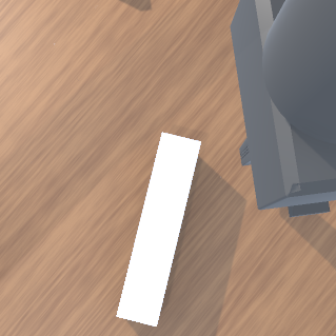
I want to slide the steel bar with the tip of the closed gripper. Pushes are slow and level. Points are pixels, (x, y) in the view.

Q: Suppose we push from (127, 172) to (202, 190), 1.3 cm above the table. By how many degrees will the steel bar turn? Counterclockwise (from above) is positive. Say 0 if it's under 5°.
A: -36
